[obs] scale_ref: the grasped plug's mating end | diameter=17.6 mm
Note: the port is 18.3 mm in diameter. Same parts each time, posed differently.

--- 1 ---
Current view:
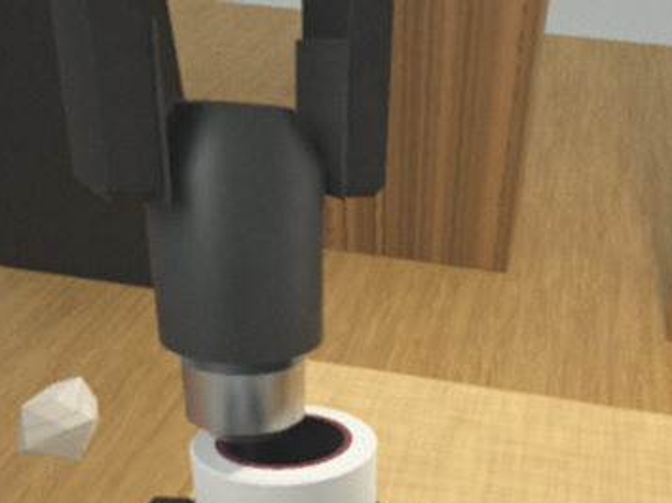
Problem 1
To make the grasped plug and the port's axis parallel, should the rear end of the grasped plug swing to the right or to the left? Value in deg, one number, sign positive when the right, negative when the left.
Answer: -2
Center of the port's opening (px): [284, 438]
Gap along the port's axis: 2 mm

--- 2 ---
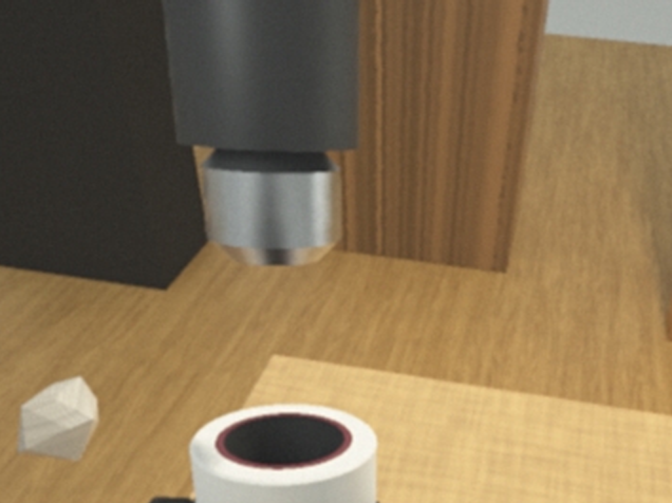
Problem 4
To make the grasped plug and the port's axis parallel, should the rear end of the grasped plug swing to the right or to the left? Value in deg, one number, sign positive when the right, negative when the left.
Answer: 0
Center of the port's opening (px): [284, 438]
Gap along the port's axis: 27 mm

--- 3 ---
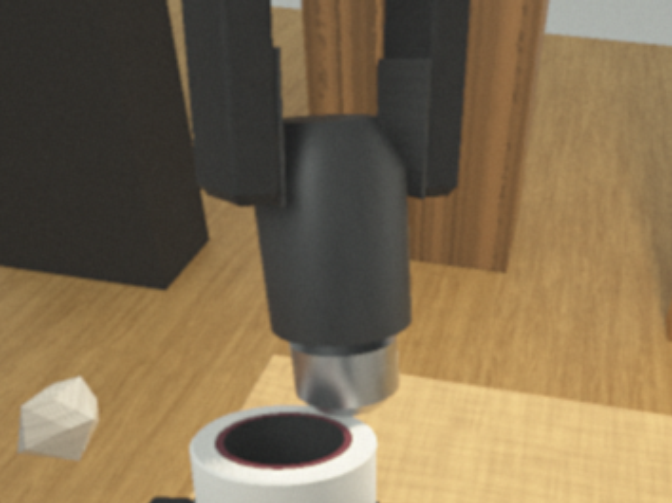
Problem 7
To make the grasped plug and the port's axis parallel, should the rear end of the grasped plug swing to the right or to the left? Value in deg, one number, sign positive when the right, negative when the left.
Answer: +4
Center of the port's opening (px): [284, 438]
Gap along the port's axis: 1 mm

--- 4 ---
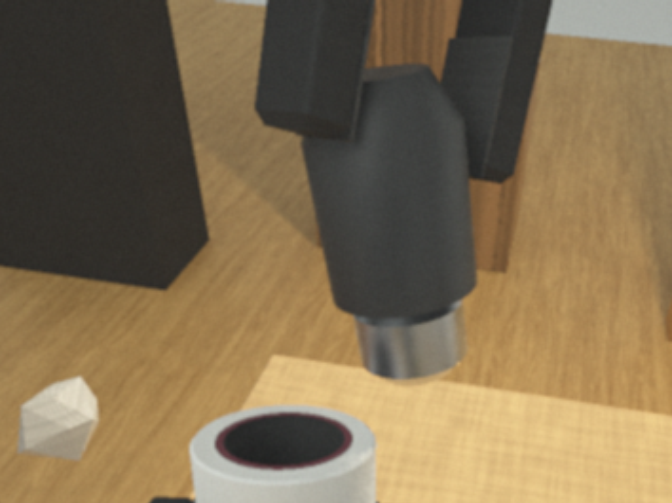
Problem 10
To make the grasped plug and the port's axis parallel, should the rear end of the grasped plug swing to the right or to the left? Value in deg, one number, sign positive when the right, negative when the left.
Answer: +10
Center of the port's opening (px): [284, 438]
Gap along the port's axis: 7 mm

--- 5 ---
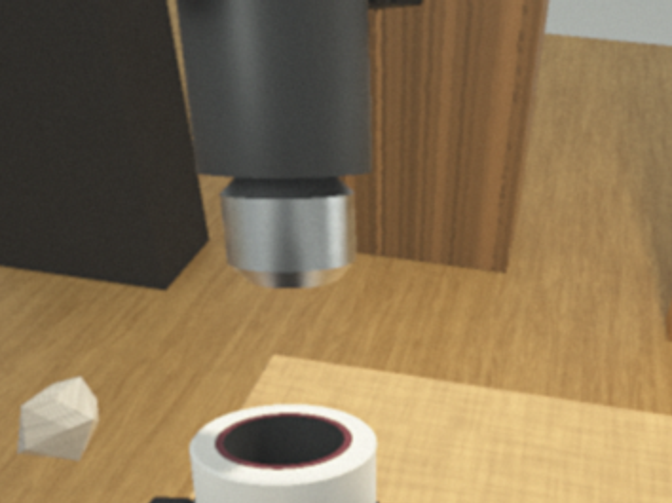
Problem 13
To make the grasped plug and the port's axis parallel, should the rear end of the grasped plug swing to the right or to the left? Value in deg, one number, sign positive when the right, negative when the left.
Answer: +2
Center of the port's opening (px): [284, 438]
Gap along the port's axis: 24 mm

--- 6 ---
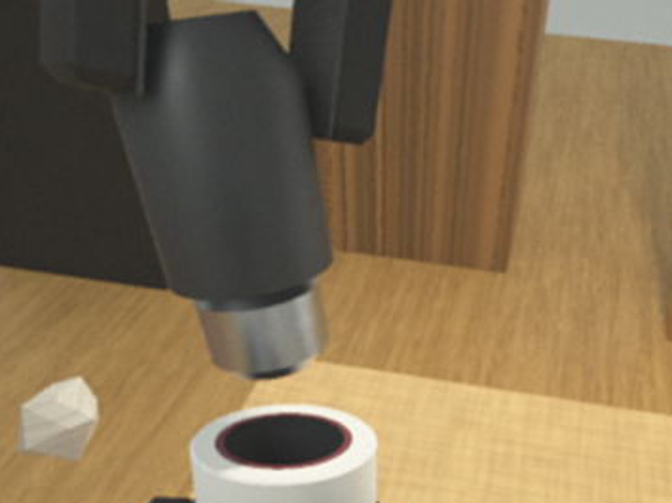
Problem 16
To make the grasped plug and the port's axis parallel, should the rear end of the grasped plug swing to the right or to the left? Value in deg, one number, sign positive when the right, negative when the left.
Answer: +10
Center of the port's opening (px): [284, 438]
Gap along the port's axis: 12 mm
